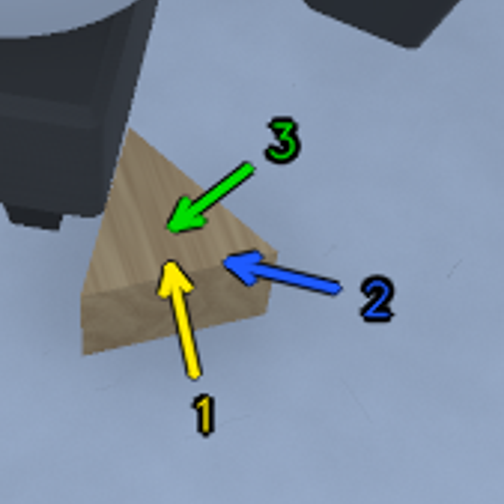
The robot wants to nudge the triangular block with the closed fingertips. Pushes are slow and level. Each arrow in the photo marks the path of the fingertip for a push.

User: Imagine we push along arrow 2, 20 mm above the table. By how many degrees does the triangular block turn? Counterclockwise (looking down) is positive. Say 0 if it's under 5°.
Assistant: 0
